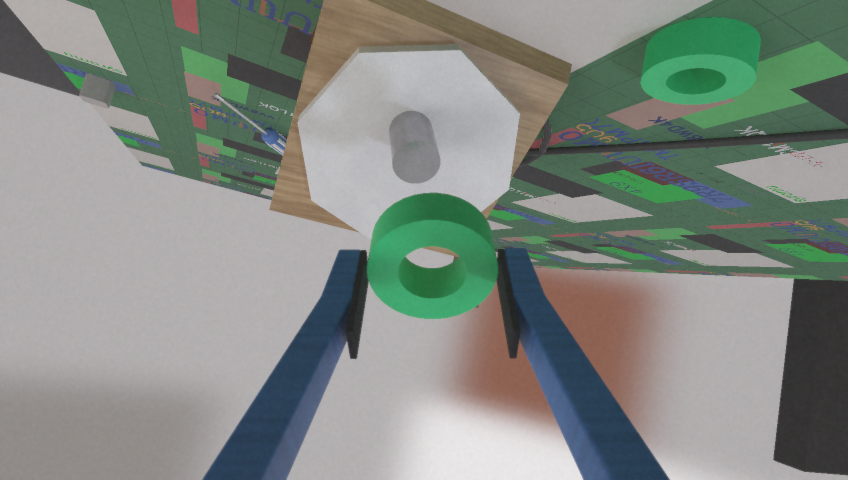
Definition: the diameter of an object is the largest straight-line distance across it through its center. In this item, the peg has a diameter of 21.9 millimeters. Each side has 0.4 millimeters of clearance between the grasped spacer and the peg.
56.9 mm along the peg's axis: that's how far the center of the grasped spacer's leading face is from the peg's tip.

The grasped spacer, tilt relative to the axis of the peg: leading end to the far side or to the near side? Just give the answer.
far side
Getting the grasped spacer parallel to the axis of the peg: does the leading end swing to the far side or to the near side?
near side
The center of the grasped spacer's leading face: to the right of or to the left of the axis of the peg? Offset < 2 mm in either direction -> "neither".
neither
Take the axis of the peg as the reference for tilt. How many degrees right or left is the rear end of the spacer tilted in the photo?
6° left.
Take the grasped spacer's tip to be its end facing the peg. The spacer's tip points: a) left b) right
b
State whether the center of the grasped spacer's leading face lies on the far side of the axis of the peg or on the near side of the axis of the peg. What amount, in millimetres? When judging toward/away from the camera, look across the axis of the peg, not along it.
0.2 mm to the near side
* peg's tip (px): (416, 163)
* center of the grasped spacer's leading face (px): (432, 243)
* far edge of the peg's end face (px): (420, 183)
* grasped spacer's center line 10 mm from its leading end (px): (432, 261)
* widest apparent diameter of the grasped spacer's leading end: 121 px
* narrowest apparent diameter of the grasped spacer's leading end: 96 px
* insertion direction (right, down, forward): [-0.11, -0.64, 0.76]
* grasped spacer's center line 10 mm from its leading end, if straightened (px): (435, 262)
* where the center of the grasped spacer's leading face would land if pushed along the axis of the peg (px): (417, 162)
